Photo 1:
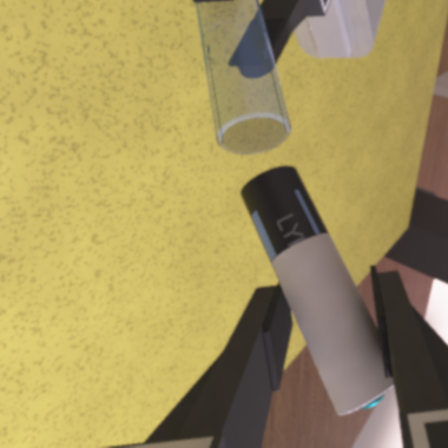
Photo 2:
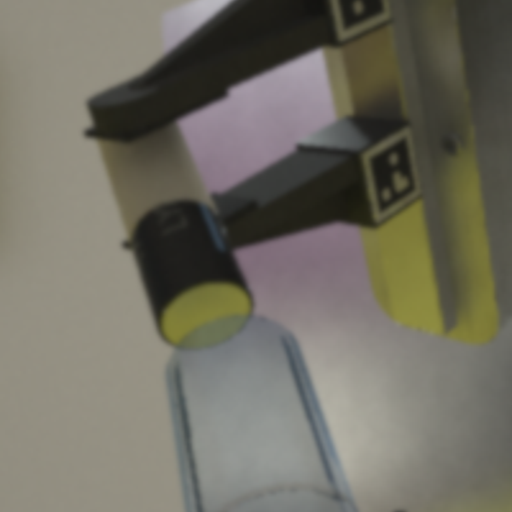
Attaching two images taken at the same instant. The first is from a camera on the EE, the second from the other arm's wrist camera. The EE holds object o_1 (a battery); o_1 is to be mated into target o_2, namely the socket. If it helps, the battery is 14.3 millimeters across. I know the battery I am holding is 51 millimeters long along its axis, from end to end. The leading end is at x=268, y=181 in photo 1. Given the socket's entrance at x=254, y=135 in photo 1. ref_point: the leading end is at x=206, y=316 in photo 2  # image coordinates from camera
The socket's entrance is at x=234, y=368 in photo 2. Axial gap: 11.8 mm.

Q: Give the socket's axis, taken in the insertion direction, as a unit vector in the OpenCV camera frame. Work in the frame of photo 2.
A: [0.25, 0.54, -0.81]

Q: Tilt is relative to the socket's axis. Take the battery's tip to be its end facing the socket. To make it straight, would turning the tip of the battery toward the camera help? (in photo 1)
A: No

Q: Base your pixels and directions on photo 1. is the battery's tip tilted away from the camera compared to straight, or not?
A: no

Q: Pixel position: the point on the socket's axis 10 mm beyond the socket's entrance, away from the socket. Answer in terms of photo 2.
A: x=223, y=324

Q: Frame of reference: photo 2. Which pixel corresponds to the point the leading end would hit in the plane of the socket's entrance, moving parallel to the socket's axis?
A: x=218, y=369

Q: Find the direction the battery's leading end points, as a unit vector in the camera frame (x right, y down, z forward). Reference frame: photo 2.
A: [0.36, 0.66, -0.66]

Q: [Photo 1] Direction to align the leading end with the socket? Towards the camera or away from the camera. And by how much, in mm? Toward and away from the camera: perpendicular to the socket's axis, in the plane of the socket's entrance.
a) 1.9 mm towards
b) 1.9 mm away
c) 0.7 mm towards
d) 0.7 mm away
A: a

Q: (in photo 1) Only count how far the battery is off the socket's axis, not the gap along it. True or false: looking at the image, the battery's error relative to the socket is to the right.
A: True

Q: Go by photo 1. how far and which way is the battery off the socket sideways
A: 1.0 mm right

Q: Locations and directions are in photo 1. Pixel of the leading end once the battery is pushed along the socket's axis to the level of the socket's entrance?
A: x=259, y=139

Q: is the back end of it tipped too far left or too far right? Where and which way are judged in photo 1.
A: right

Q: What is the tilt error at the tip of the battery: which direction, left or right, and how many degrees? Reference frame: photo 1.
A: Left, 12°

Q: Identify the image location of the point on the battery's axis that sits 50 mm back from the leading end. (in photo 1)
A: x=370, y=396

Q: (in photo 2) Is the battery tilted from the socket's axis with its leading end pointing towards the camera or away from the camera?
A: away

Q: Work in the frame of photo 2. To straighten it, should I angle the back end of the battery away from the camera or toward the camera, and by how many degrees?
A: Away from the camera, 11 degrees
